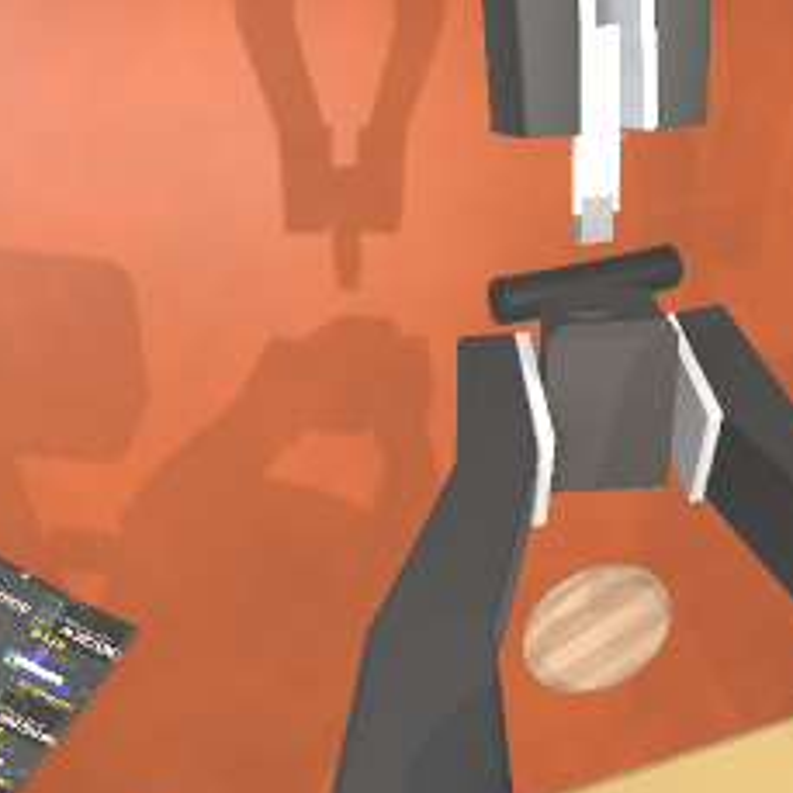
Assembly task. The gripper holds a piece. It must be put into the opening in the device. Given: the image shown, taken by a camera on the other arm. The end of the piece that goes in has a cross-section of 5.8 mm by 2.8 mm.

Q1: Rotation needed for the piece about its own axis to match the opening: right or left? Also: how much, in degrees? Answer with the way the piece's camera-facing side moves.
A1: Can't tell exactly from this view: probably between 27° left and 20° right. A closer look or another angle would help.
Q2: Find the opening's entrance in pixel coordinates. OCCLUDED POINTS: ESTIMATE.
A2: [592, 314]
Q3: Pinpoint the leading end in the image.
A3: [593, 240]
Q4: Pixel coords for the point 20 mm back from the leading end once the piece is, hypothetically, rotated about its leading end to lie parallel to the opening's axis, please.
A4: [594, 128]
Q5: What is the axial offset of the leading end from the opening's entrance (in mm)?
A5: 10.3
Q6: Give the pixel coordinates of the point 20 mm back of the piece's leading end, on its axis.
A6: [595, 129]
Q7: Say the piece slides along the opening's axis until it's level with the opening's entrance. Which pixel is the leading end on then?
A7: [591, 297]
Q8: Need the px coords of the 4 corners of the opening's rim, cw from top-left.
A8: [571, 313], [611, 311], [614, 316], [573, 318]
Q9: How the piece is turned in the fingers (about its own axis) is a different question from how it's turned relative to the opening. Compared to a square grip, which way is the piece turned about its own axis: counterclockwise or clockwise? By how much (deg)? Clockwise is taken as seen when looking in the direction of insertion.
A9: Can't tell exactly from this view: probably between 25° clockwise and 23° counterclockwise. A closer look or another angle would help.
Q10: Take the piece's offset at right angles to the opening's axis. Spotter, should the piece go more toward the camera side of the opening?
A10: Yes
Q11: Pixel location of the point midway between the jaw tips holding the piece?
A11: [596, 130]
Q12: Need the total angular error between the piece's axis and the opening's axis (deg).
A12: 6
